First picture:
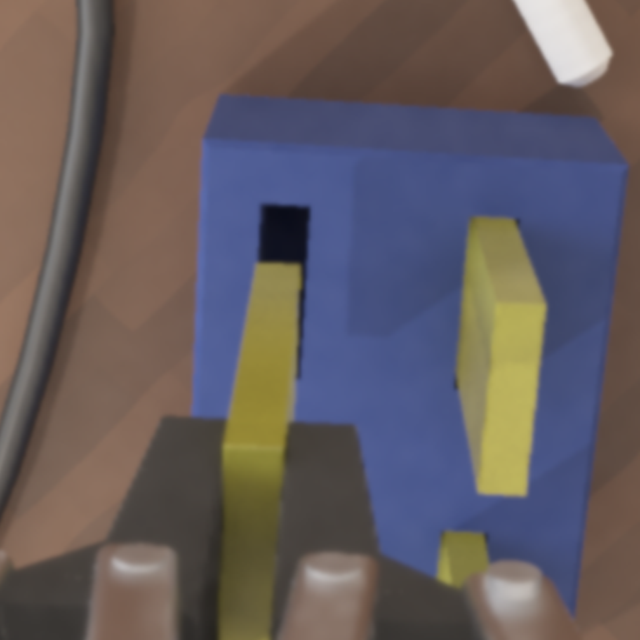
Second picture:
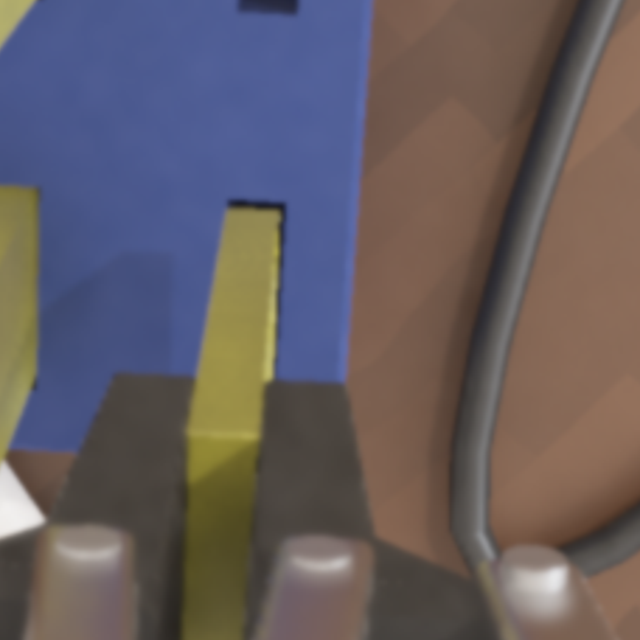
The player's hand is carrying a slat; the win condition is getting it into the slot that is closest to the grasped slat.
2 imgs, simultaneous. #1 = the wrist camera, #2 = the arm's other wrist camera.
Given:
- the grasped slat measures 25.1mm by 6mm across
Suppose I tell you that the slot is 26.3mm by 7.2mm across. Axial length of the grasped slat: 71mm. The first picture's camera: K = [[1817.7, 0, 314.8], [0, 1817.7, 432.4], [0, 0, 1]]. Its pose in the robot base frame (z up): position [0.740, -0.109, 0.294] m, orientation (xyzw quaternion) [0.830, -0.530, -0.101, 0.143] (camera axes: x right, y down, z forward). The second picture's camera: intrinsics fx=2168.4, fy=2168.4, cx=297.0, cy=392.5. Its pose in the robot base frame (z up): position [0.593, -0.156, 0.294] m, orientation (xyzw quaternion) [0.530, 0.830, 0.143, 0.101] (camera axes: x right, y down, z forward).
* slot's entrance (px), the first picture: (280, 292)
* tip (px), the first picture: (275, 351)
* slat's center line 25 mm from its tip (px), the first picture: (267, 411)
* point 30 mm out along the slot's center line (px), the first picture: (273, 355)
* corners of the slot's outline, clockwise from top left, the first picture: (260, 202), (310, 206), (300, 379), (251, 376)
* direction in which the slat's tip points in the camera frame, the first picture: [0.02, -0.34, 0.94]
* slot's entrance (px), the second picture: (251, 303)
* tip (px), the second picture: (248, 313)
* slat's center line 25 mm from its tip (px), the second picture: (240, 387)
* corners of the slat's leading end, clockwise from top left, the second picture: (226, 208), (279, 210), (270, 415), (219, 413)
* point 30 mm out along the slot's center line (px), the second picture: (241, 386)
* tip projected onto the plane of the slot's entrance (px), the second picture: (253, 273)
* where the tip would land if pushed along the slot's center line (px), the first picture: (278, 318)
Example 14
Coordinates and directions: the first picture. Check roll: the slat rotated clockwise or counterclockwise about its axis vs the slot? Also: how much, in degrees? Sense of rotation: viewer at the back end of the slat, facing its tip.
1° counterclockwise
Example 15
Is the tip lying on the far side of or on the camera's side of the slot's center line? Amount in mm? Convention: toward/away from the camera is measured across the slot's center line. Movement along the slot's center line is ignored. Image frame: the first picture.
3.9 mm to the far side
